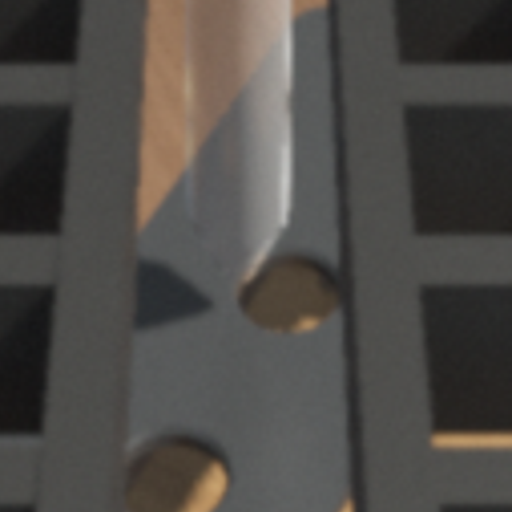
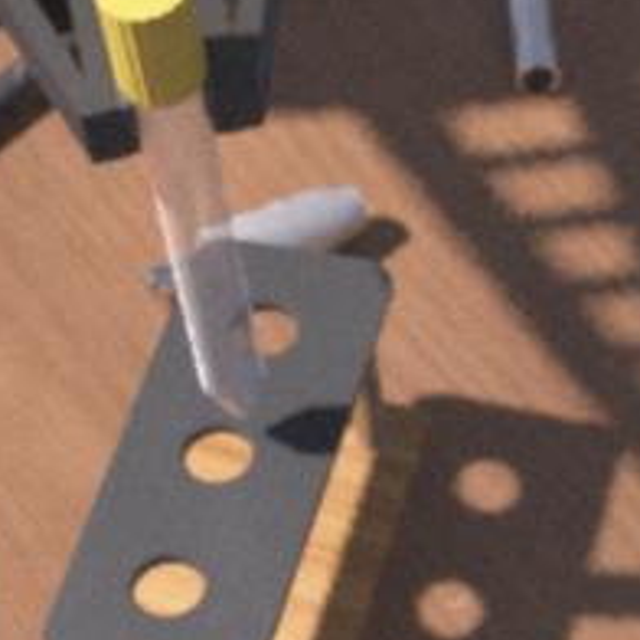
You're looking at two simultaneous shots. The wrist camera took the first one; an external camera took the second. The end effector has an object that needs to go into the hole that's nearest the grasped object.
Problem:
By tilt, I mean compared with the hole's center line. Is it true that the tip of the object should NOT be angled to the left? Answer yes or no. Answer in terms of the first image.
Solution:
yes
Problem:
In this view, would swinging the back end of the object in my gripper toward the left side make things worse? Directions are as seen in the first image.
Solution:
No
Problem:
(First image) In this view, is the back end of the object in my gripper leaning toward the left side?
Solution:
No
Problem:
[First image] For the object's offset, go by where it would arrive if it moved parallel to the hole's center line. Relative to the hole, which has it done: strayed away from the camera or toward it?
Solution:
toward
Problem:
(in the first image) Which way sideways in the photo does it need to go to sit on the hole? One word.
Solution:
right
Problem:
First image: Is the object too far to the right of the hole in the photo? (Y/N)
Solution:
N
